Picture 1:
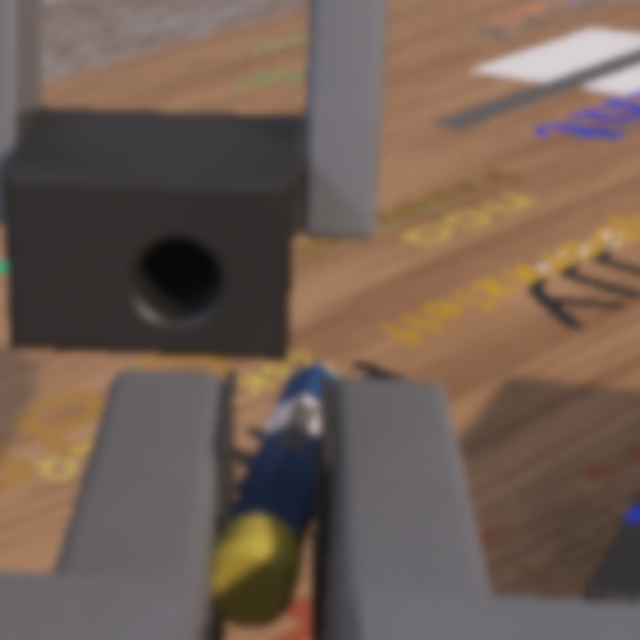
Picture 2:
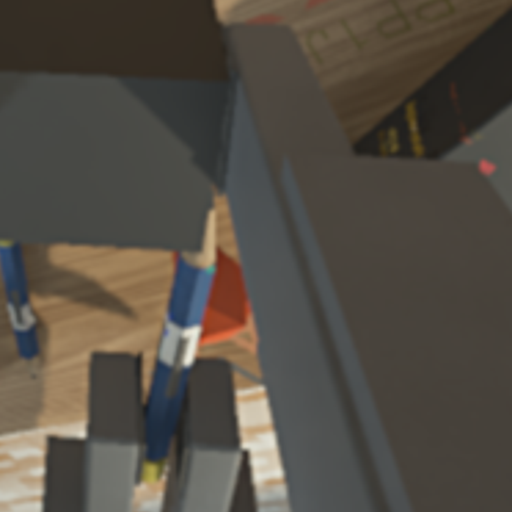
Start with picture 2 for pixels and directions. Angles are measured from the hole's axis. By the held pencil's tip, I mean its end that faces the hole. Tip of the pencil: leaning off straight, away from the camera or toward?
Away
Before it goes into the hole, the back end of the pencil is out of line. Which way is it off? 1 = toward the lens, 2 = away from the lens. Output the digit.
1
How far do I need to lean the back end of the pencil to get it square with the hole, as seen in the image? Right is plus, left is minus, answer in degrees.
4.3°
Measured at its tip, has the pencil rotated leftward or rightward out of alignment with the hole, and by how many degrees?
Rightward, 4.3°
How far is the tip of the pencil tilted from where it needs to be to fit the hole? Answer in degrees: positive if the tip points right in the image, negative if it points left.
+4.3°
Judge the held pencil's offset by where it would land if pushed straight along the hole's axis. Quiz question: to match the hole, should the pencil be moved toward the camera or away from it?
Toward it
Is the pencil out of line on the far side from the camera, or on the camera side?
On the far side from the camera, 11.3 mm.
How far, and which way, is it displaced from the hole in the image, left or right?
21.4 mm right
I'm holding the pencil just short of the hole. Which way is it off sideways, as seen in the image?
Right.
